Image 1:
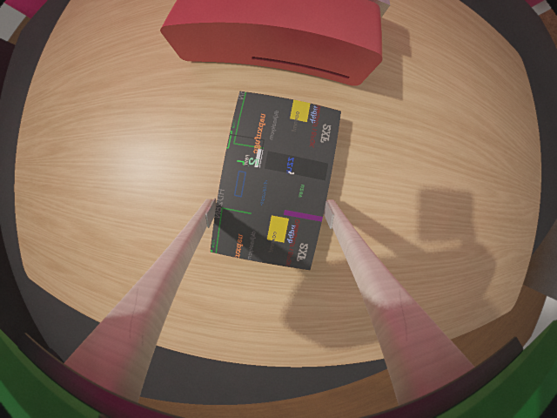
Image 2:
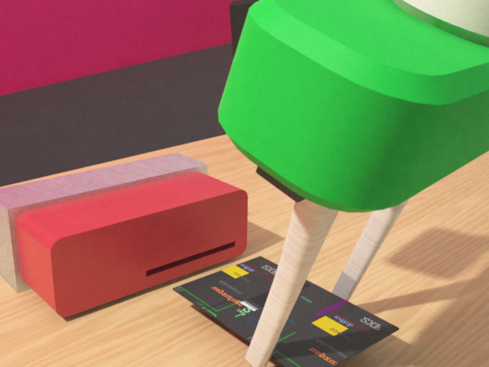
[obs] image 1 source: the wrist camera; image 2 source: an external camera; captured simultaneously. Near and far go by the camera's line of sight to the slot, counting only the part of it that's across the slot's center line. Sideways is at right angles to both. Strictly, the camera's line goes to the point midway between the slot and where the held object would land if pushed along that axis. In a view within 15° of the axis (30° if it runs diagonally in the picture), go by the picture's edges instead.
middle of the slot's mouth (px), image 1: [300, 65]
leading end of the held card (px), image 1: [290, 99]
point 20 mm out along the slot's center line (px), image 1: [295, 95]
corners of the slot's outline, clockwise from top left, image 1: [250, 56], [349, 76], [348, 79], [251, 59]
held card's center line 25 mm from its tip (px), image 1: [282, 144]
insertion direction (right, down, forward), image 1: [0.19, -0.98, -0.09]
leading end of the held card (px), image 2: [218, 271]
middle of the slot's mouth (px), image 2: [193, 258]
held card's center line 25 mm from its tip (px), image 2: [252, 291]
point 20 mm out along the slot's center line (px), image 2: [217, 272]
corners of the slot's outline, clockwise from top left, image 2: [146, 271], [235, 241], [235, 246], [146, 277]
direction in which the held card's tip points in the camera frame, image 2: [-0.65, -0.26, 0.72]
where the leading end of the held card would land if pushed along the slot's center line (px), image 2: [190, 254]
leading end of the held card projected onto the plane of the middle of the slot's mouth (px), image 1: [298, 62]
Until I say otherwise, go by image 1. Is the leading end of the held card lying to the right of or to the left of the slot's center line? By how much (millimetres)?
2 mm left
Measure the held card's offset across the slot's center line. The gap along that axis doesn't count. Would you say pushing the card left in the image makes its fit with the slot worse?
Yes
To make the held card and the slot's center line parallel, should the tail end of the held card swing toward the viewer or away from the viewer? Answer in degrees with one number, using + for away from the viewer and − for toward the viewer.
0
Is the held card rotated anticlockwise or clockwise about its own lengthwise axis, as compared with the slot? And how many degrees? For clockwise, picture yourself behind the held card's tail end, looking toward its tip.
0°
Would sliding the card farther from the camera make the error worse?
No
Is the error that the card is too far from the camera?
No
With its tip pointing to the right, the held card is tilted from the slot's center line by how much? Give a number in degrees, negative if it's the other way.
0
